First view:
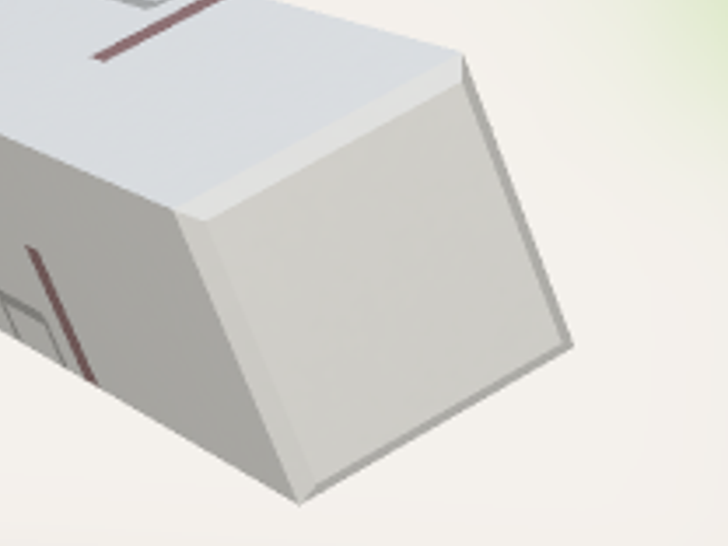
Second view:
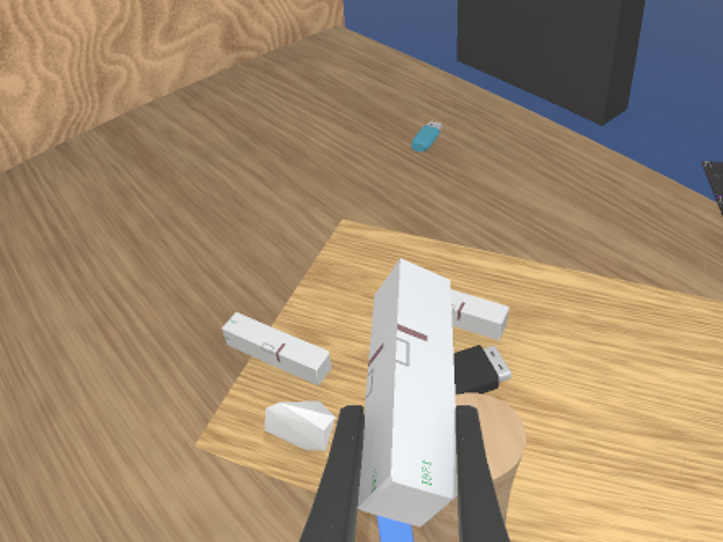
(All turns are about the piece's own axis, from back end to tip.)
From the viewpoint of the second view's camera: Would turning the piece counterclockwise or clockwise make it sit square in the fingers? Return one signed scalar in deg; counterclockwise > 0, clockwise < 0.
30
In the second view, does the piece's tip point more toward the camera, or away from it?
Away
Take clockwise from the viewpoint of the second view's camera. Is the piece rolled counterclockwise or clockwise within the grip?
Clockwise
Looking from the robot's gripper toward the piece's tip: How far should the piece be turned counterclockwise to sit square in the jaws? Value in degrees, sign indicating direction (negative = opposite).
30
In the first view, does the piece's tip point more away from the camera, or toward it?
Toward
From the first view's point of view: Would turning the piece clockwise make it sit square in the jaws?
Yes
